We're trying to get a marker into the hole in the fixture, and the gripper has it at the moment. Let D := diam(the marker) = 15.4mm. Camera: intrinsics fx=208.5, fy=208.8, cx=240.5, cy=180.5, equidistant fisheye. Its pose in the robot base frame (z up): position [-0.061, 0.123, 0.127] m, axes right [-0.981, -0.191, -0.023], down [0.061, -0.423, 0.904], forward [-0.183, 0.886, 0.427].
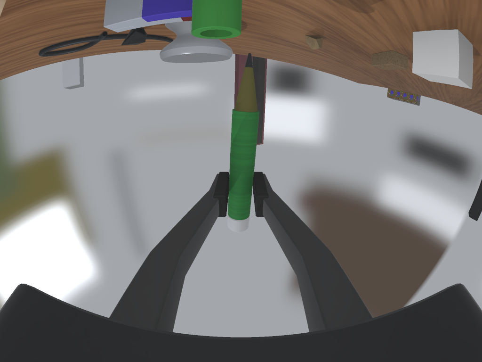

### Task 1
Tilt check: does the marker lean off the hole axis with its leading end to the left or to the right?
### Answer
right
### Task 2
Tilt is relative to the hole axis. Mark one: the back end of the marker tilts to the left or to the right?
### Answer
left
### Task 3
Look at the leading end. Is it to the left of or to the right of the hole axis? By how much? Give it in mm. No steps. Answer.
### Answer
right, 18.5 mm
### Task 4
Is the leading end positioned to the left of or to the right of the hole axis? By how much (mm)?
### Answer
right, 18.5 mm
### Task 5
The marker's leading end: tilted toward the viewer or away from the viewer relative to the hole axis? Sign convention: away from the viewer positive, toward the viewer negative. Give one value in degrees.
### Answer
-1
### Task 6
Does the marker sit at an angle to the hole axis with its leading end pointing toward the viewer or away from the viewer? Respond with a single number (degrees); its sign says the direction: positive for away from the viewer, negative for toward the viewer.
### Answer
-1
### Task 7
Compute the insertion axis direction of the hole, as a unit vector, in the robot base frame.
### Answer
[0.00, 0.00, -1.00]
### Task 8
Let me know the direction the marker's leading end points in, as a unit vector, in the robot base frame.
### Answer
[-0.03, -0.03, -1.00]
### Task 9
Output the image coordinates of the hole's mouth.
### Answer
(216, 33)
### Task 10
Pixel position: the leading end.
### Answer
(249, 53)
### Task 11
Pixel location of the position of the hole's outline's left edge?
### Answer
(200, 34)
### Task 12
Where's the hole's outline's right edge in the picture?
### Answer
(232, 33)
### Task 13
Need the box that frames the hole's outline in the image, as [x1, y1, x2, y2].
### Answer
[200, 29, 232, 37]
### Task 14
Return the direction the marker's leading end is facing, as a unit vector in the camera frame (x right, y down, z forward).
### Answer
[0.06, -0.89, -0.45]
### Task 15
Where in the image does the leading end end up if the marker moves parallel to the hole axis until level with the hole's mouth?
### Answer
(250, 34)
